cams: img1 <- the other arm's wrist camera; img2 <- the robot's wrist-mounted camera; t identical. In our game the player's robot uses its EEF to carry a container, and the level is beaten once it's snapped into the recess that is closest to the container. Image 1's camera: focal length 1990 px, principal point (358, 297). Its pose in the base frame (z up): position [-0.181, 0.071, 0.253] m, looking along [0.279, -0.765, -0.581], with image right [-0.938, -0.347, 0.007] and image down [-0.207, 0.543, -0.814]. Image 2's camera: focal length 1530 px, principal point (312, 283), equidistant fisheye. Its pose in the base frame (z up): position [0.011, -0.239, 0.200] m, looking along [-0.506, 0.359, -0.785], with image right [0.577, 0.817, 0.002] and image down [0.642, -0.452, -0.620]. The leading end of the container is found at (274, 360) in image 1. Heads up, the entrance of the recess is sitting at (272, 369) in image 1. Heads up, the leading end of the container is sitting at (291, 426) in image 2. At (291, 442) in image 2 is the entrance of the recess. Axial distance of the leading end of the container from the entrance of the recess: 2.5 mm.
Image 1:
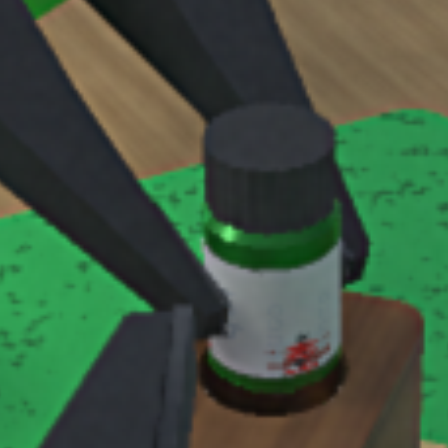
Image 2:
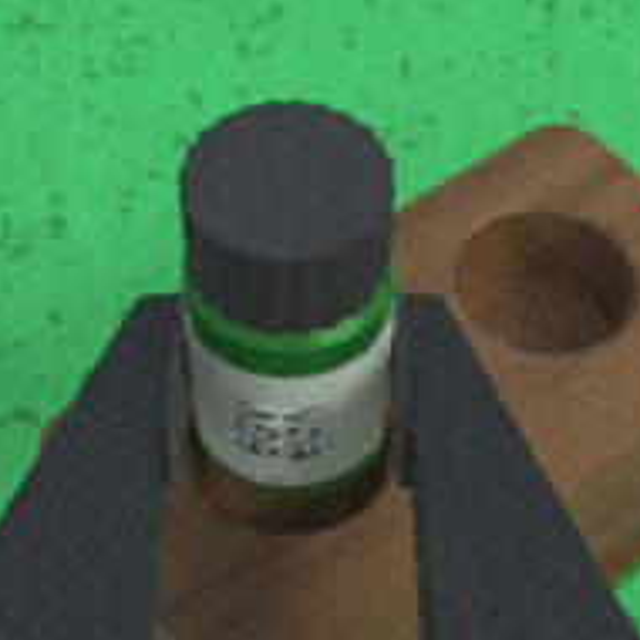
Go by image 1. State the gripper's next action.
It's lined up and straight, so slide it straight in.
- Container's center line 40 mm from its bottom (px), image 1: (270, 164)
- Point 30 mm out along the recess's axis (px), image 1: (269, 226)
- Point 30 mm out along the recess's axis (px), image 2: (288, 292)
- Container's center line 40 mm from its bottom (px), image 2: (287, 211)
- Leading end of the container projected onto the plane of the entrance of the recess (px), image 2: (291, 437)
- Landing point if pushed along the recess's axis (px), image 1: (274, 371)
